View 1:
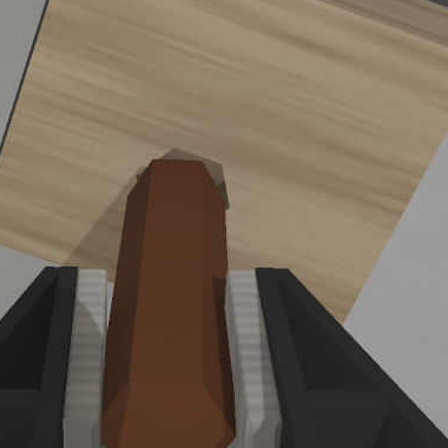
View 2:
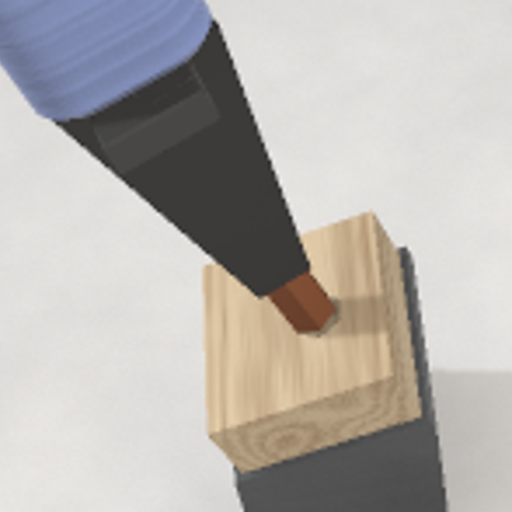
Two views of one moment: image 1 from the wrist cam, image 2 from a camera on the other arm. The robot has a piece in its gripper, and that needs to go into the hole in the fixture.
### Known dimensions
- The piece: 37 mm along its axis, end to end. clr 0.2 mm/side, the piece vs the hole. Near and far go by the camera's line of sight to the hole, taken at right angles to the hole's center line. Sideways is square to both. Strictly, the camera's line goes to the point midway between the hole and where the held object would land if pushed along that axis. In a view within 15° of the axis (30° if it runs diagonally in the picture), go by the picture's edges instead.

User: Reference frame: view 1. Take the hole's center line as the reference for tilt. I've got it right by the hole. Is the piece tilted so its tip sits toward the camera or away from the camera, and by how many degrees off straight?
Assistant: Tip away from the camera, 2.0°
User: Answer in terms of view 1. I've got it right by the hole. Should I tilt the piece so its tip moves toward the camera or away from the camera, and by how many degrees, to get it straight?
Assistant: Tip toward the camera, 2.0°
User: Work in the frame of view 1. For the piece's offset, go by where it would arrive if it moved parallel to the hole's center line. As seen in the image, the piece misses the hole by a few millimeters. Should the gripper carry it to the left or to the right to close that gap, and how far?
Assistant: To the right, 0.7 mm
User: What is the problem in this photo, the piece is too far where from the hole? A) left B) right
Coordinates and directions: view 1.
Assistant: A
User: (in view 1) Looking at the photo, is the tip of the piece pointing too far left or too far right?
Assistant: It's pointing too far left.
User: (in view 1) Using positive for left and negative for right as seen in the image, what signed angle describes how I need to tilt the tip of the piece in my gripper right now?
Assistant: -1.9°
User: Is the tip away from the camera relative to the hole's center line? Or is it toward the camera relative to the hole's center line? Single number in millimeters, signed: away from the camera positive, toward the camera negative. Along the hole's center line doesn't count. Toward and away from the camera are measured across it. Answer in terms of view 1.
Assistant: -0.5
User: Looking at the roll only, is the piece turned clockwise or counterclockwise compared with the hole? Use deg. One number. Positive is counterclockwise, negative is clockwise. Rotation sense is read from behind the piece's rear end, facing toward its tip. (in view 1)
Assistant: 18.2
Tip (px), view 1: (176, 197)
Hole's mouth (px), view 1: (182, 191)
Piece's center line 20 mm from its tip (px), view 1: (170, 303)
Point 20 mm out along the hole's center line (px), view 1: (171, 298)
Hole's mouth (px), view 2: (318, 316)
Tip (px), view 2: (312, 313)
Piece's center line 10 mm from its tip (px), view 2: (291, 286)
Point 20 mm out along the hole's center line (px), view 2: (279, 262)
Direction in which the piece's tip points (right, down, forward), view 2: [0.32, 0.63, 0.71]
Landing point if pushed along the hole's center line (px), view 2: (316, 319)
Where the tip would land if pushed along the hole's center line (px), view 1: (177, 187)
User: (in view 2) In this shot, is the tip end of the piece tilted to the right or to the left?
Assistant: It's tilted to the right.
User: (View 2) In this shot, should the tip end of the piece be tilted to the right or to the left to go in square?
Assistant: It should be tilted to the left.
